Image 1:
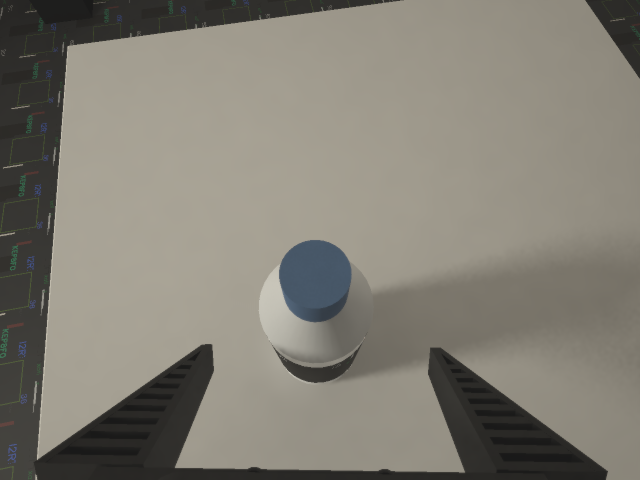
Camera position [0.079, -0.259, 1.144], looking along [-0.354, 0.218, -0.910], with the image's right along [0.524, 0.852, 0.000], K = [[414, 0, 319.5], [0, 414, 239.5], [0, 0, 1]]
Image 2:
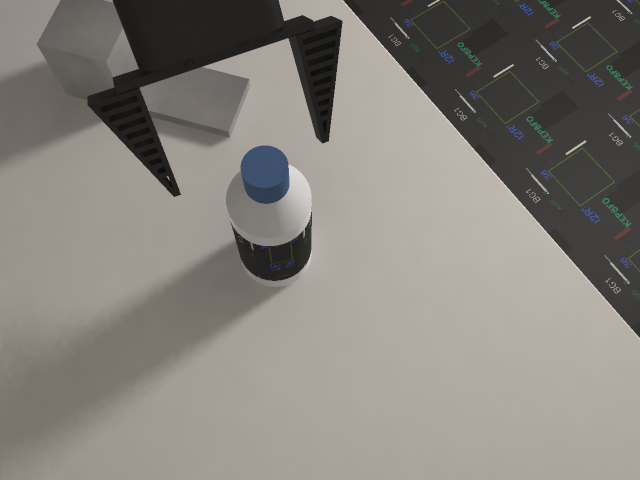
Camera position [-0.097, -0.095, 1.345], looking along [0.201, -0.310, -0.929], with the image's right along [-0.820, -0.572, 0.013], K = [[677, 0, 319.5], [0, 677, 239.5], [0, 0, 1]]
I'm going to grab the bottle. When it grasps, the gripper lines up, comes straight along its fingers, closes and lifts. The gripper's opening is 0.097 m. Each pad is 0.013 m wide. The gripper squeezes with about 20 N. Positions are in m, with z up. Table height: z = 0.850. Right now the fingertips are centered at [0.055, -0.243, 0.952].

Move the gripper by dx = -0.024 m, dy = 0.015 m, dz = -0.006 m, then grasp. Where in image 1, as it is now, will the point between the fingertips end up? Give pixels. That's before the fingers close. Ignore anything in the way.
[321, 300]

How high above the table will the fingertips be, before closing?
0.096 m

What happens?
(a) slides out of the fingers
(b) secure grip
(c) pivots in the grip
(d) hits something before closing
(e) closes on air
b

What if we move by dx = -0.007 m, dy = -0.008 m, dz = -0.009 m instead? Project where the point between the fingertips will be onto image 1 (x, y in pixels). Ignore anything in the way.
[299, 358]

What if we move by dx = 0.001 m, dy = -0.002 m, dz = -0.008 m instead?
[319, 366]

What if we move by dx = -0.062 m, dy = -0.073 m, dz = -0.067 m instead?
[166, 352]
